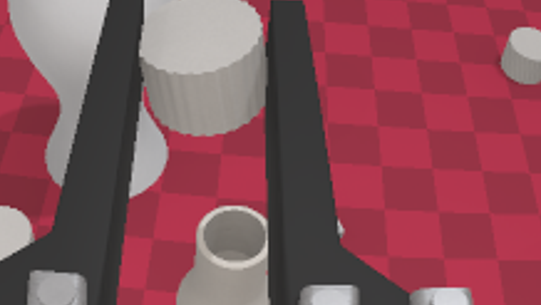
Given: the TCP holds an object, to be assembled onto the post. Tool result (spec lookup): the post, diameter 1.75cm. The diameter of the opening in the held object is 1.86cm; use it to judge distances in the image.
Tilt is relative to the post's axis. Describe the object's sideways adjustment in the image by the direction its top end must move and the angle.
Right, 10°
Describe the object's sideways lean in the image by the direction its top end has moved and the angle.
Left, 10°
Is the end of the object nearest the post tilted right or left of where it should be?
right
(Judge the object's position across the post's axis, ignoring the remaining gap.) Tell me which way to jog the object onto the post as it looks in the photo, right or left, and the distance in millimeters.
Right, 8 millimeters
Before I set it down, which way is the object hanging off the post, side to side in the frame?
Left
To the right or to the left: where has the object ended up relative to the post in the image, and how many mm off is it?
To the left, 8 mm
